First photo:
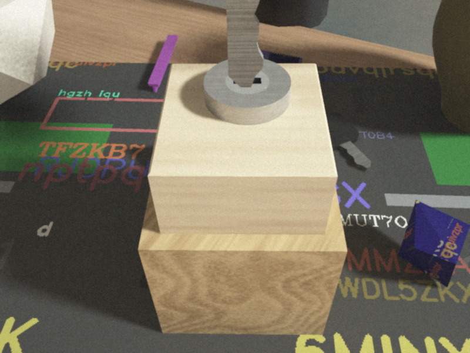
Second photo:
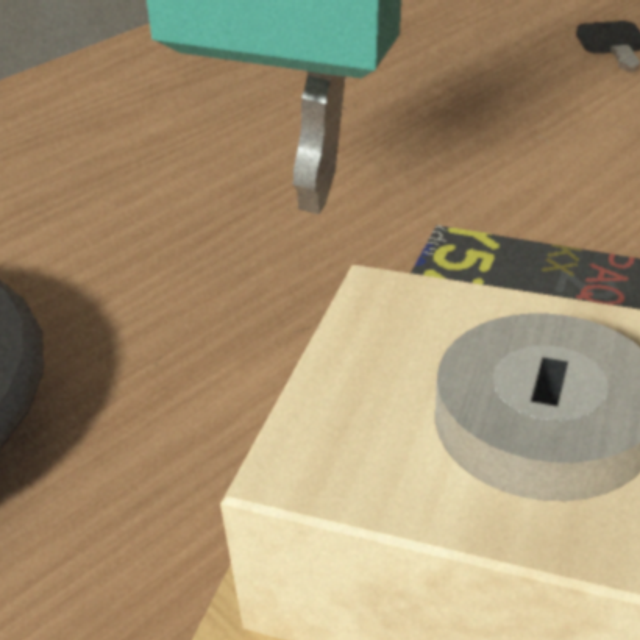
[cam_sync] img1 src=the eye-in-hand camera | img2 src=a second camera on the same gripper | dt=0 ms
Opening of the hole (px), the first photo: (247, 80)
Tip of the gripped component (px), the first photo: (245, 84)
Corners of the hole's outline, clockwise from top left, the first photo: (233, 77), (261, 77), (261, 83), (233, 83)
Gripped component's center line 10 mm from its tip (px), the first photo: (245, 45)
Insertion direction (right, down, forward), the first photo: [0.01, 0.69, 0.73]
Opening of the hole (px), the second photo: (549, 381)
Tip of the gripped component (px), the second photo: (312, 206)
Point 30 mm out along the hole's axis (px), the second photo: (584, 169)
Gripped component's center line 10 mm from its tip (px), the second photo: (318, 132)
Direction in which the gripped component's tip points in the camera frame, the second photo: [-0.08, 0.70, 0.71]
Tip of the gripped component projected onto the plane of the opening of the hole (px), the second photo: (319, 337)
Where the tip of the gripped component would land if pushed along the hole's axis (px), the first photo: (245, 145)

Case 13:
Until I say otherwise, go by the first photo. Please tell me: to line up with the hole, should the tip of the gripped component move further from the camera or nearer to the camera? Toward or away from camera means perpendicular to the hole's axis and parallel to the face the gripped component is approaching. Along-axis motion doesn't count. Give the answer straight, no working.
Further

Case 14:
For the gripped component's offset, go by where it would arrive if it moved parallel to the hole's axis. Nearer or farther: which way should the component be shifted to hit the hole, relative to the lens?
Farther

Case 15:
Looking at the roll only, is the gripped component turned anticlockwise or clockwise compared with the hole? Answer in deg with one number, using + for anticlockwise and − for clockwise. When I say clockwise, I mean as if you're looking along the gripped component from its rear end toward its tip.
0.0

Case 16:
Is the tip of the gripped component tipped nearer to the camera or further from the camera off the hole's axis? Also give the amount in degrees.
7.7 degrees nearer

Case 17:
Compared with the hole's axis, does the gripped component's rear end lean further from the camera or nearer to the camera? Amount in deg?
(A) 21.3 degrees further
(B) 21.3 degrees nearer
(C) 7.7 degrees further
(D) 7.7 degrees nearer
C
